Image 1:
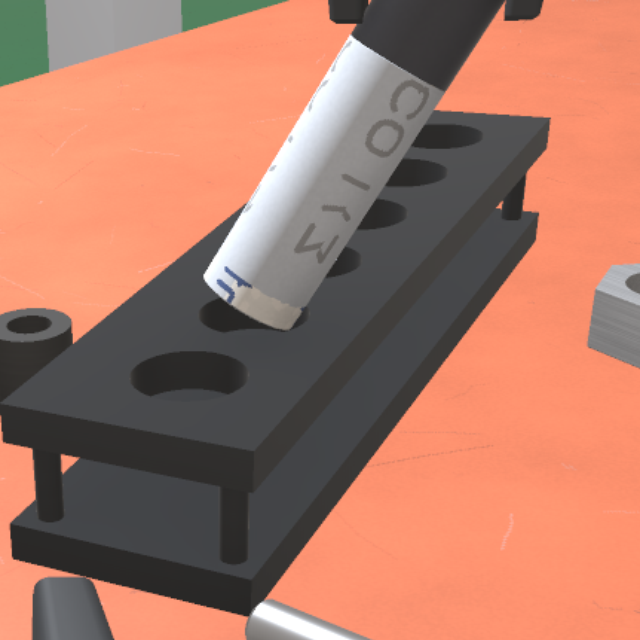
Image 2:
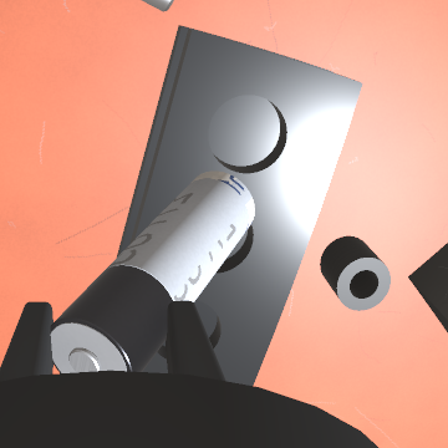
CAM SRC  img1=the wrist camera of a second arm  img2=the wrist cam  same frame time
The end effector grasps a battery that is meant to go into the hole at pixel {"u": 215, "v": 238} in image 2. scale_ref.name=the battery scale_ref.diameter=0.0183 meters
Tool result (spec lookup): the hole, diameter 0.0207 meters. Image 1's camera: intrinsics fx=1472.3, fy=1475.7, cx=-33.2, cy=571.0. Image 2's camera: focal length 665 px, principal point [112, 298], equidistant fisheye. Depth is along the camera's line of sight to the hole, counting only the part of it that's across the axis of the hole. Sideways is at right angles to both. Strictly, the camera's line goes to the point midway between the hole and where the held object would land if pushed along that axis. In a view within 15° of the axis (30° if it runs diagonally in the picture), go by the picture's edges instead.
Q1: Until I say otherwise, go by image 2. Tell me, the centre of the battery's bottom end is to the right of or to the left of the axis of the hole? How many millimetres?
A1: 5.0 mm right
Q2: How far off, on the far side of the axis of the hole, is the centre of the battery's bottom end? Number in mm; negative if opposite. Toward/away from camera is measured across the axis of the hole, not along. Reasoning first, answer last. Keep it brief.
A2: Image 2: leading end at [221, 203], hole at [215, 238]
Image 1: leading end at [246, 302], hole at [253, 313]
Let g be the gap along the axis, d the offset away from image 2's camera, and s the offset to the right in image 2
s ≈ 5.0 mm
In image 2 it looks -7.4 mm out along the axis: 0.38 g + 0.92 d - 0.03 s = -7.4
In image 1 it looks 1.9 mm out along the axis: 0.92 g + 0.37 d - 0.12 s = 1.9
Solving: g = 7.1 mm, d = -10.8 mm
=> -10.8
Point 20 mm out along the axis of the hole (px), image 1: [255, 209]
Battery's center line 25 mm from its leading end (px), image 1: [325, 178]
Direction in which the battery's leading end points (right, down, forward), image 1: [-0.45, 0.77, 0.45]
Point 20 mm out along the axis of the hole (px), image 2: [228, 267]
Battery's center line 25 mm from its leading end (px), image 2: [179, 252]
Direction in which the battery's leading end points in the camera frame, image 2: [0.49, -0.54, 0.69]
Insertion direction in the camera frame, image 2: [-0.01, -0.43, 0.90]
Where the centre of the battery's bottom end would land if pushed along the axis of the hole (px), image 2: [216, 195]
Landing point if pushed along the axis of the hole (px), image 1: [246, 339]
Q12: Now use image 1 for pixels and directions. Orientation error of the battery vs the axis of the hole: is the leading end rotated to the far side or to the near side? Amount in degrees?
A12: 8° to the near side
